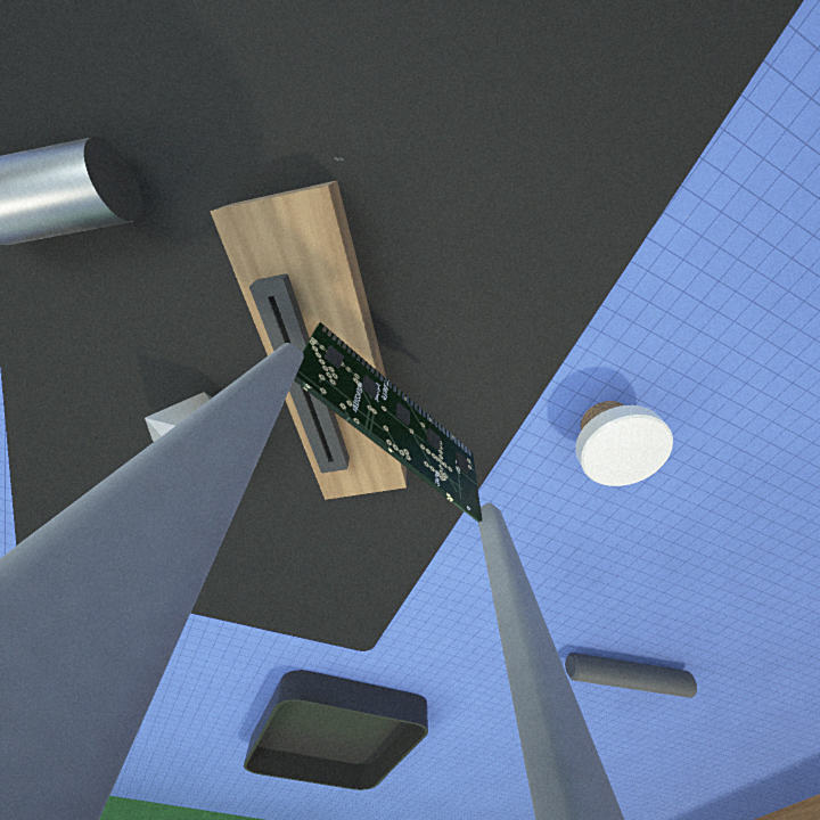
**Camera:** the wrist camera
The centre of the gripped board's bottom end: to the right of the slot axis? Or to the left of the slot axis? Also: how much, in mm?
Right, 34 mm
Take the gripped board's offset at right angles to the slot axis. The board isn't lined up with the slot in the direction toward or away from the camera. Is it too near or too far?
Too near
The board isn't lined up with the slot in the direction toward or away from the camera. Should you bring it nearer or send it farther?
Farther
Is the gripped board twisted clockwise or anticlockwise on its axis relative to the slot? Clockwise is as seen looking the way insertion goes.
Anticlockwise
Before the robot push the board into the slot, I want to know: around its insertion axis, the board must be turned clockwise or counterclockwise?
Clockwise
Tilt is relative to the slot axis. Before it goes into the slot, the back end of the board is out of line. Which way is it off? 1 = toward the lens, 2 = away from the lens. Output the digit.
2
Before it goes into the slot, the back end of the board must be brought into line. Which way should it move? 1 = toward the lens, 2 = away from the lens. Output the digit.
1
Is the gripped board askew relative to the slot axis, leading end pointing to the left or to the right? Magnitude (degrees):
Right, 1°
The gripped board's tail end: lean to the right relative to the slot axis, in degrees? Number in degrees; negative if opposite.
-1
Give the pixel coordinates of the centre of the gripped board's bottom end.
(401, 393)
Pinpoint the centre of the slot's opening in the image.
(304, 388)
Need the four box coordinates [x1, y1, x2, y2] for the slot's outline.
[269, 299, 332, 460]
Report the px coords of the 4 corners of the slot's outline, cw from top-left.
(269, 300), (274, 299), (332, 459), (328, 460)
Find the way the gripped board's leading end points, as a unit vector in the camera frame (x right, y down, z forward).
[0.03, -0.55, 0.83]
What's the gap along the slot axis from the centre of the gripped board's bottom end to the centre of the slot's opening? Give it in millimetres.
16 mm
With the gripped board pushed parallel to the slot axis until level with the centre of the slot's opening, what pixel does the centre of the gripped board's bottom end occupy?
(402, 372)
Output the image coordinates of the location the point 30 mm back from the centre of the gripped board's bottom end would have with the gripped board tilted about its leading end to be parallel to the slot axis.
(400, 446)
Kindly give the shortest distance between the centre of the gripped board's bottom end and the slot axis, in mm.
38 mm
